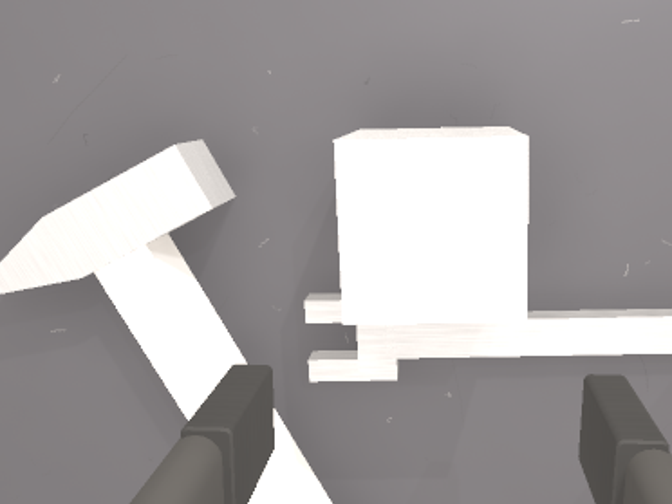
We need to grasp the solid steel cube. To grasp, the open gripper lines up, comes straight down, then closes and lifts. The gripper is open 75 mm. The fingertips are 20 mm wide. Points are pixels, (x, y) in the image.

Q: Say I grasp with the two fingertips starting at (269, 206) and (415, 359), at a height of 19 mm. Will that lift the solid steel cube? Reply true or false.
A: false
